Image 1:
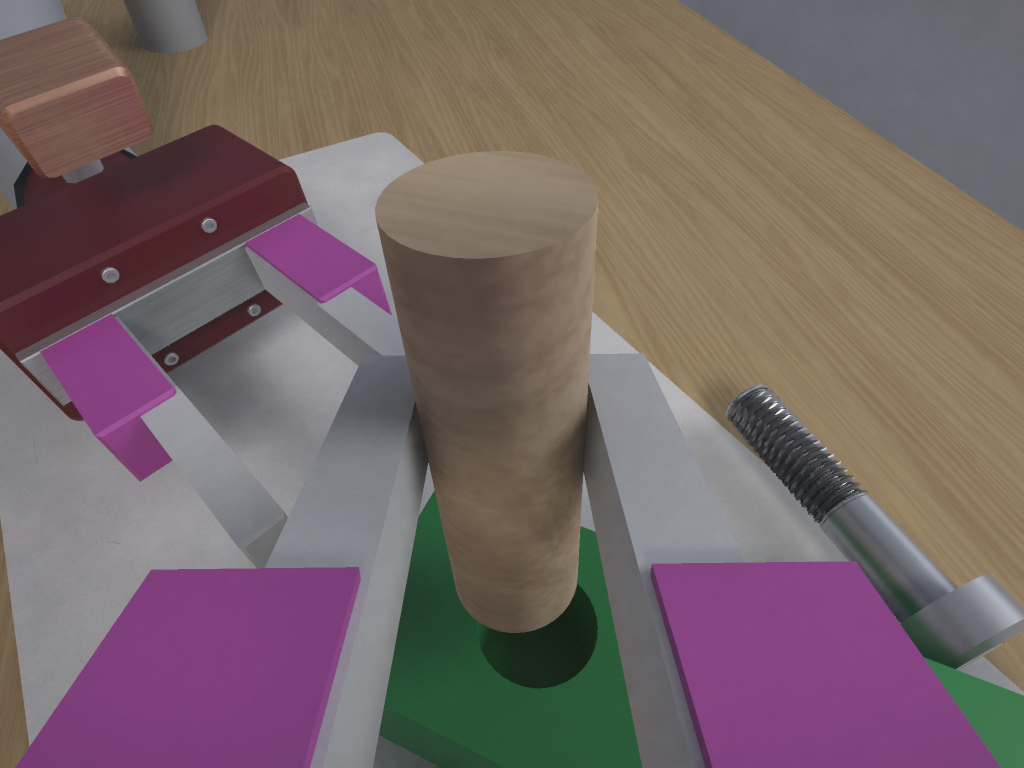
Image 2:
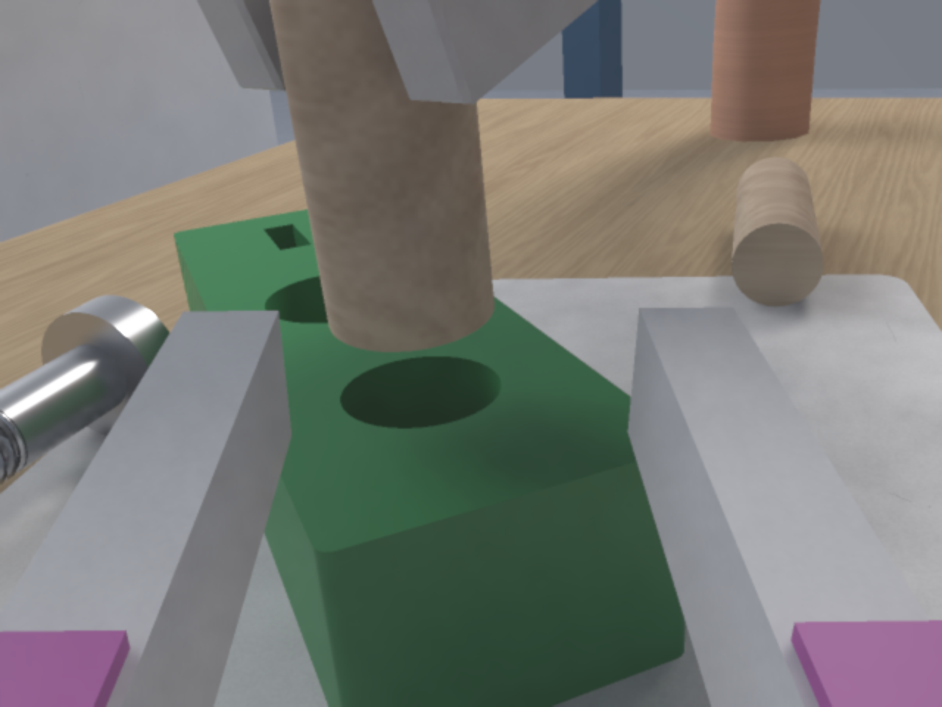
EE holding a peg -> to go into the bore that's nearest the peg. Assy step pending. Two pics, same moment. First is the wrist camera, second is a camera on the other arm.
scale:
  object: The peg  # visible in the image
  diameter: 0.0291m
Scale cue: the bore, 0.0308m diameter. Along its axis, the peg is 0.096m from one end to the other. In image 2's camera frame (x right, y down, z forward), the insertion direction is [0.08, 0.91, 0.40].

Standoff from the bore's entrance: 18.7 mm

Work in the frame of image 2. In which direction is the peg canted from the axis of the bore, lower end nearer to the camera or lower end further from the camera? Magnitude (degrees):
Further, 5 degrees

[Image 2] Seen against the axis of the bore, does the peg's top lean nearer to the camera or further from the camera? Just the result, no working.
Nearer
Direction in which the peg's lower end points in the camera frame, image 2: [0.09, 0.87, 0.48]
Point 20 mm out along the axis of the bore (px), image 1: (540,590)
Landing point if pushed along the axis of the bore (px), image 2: (422,406)
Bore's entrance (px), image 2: (420,389)

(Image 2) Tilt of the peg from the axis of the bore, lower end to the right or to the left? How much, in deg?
Right, 1 degree
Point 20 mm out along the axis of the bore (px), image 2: (410,290)
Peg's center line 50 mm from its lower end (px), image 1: (504,432)
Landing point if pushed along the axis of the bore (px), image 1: (515,605)
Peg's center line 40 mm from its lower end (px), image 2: (380,80)

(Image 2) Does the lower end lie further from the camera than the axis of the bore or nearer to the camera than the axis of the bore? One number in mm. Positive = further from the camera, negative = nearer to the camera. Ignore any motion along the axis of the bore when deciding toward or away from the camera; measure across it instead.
-7.3

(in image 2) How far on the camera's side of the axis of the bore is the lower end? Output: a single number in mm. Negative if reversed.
7.3
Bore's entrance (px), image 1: (537,623)
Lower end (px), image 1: (516,572)
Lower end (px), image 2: (411,311)

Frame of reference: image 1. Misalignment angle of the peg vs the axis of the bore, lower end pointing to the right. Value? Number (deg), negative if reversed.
3

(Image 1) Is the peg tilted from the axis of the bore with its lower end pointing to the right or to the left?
Right
